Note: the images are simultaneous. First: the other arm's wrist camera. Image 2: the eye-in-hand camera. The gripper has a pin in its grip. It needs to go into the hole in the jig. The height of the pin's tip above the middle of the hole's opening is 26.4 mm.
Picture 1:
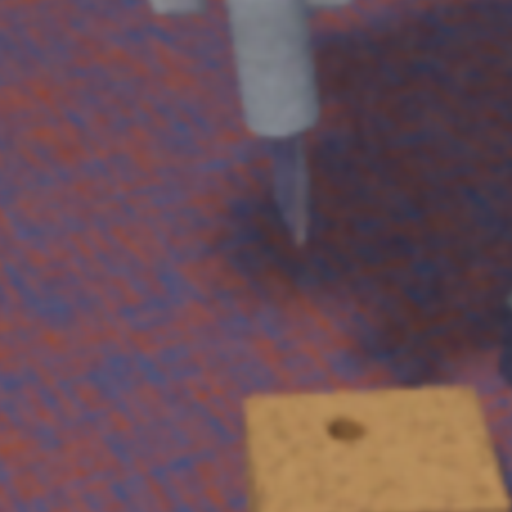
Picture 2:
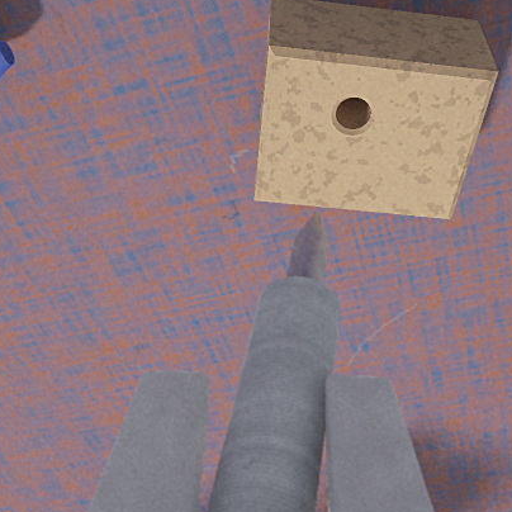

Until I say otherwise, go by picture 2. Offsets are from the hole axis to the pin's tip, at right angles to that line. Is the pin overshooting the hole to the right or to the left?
left

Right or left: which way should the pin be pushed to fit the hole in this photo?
It should be pushed to the right.

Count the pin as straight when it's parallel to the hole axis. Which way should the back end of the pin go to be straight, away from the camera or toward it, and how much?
Away from the camera, 2 degrees.

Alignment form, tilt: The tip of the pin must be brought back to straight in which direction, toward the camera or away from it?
The tip must be brought back 2° toward the camera.

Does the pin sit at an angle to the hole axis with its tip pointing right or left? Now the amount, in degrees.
right, 7°

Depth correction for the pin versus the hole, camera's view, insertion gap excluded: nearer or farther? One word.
farther

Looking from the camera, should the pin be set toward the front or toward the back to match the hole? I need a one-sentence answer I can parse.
It should be set toward the back.
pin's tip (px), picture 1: [300, 246]
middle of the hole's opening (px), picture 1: [346, 426]
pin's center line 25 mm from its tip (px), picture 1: [272, 47]
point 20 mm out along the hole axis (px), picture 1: [350, 296]
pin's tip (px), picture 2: [316, 213]
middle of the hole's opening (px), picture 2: [353, 115]
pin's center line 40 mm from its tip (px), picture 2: [263, 501]
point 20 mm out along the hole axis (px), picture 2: [362, 196]
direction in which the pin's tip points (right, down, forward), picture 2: [0.12, -0.69, 0.72]
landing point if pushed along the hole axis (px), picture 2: [312, 101]
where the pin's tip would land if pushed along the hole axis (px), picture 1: [299, 422]
